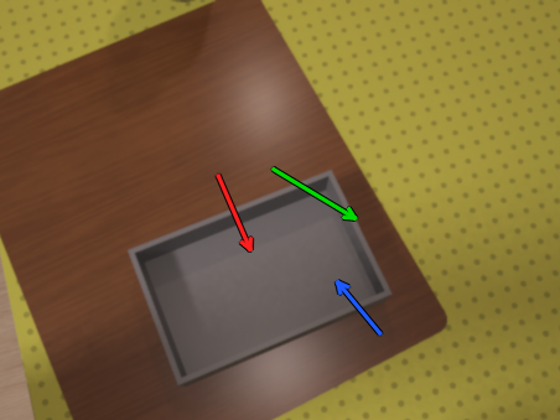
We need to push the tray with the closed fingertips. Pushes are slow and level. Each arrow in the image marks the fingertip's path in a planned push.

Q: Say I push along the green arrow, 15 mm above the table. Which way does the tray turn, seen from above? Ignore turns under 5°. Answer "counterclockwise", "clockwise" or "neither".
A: clockwise
